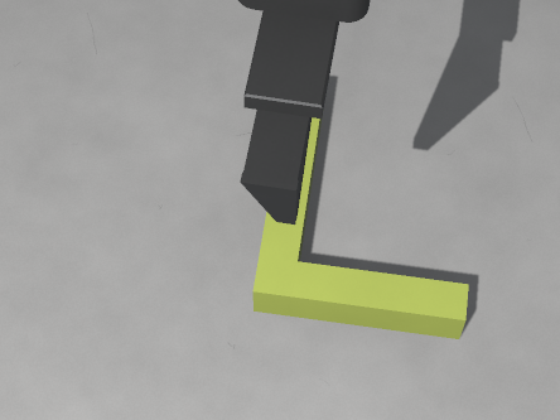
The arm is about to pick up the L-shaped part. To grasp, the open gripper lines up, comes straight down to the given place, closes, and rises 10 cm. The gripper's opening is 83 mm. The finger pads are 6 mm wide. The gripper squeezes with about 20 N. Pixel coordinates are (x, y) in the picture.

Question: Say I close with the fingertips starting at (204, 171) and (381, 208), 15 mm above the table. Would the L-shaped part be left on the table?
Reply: No
